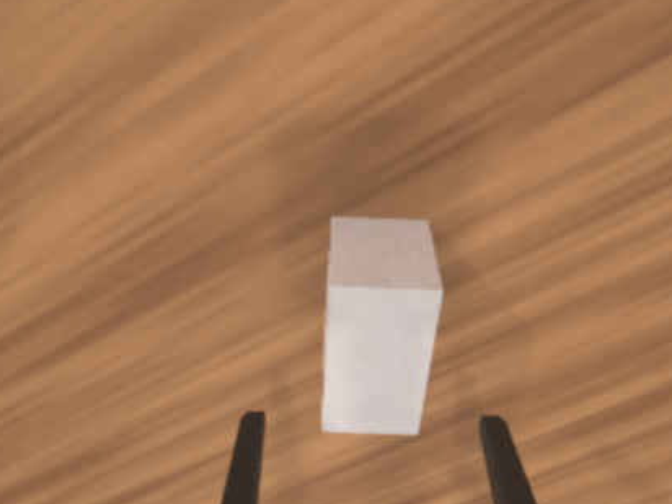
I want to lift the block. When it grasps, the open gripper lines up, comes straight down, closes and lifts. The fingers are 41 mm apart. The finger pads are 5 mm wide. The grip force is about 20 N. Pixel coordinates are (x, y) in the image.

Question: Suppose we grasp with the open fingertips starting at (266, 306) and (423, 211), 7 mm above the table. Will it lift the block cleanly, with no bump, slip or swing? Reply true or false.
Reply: false
